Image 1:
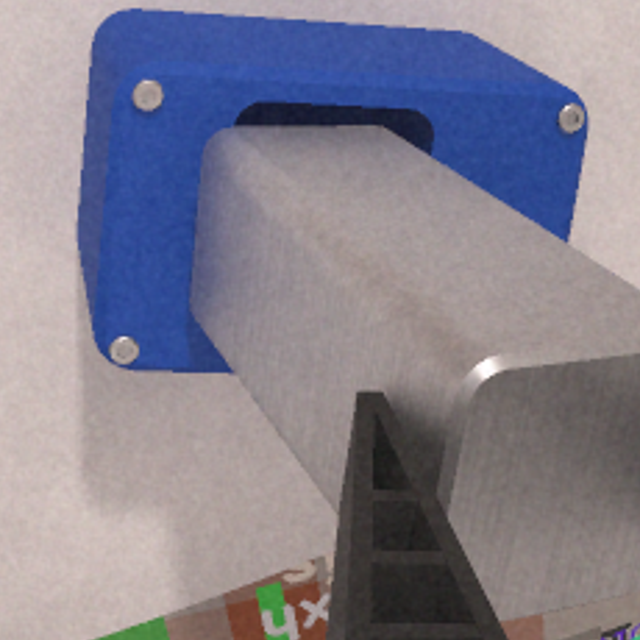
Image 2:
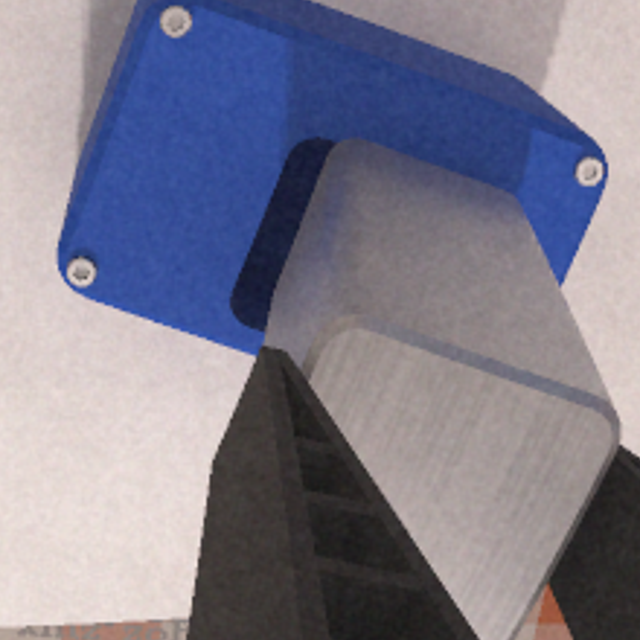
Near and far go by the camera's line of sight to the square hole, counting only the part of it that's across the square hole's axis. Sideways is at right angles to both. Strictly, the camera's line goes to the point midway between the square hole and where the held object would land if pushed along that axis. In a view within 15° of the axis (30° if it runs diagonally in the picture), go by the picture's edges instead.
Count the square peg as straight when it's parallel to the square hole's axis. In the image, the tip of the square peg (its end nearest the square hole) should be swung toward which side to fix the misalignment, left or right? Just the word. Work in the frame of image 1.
right

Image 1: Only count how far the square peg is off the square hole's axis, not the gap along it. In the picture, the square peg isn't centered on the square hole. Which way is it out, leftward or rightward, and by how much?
Leftward, 6.4 mm

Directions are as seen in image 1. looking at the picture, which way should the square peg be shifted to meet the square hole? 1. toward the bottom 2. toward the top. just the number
2
